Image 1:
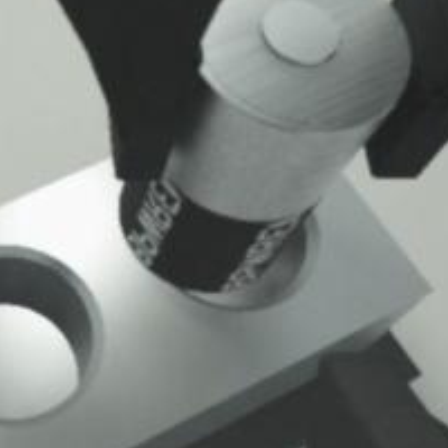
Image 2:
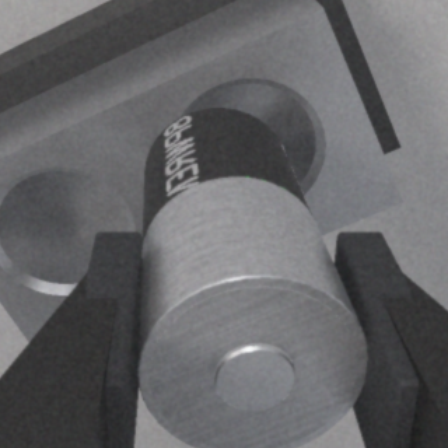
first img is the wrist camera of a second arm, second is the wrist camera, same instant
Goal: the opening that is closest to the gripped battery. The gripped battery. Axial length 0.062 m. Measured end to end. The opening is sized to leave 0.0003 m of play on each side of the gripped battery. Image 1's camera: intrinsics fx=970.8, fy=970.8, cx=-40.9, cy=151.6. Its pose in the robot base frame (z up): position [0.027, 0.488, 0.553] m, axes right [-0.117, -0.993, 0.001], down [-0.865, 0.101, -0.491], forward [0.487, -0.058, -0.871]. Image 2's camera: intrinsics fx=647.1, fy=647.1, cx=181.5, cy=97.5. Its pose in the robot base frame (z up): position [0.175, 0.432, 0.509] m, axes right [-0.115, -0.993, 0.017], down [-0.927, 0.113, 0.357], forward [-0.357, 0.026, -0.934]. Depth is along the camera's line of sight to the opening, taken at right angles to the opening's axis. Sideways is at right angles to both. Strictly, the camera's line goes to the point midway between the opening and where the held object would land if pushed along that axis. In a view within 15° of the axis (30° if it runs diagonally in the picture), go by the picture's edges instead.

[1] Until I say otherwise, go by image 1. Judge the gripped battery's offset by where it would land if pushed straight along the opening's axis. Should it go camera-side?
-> No.
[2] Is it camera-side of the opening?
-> Yes.
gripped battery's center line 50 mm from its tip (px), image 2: [244, 321]
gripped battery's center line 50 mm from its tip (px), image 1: [275, 77]
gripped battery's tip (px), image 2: [216, 173]
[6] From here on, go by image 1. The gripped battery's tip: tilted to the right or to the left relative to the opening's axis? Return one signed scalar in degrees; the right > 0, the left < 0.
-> -1
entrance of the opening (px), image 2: [248, 151]
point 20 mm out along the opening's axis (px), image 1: [254, 182]
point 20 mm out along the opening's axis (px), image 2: [258, 192]
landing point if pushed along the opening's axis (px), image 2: [213, 158]
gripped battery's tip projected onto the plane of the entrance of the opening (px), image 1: [190, 233]
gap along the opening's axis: 8.1 mm
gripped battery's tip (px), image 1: [198, 216]
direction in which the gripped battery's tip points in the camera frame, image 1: [-0.02, 0.49, 0.87]
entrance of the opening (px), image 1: [228, 226]
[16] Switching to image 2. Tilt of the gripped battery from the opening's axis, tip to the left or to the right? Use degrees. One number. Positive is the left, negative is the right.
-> 1
